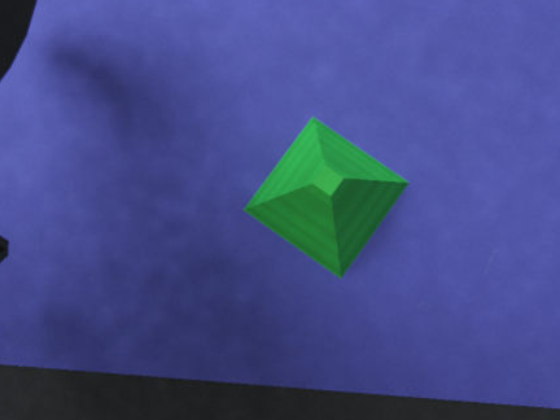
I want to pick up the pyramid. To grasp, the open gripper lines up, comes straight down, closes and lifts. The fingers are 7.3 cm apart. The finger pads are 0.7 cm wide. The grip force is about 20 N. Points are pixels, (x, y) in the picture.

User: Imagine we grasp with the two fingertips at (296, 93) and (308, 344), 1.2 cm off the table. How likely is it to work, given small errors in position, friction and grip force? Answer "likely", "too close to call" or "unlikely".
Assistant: unlikely
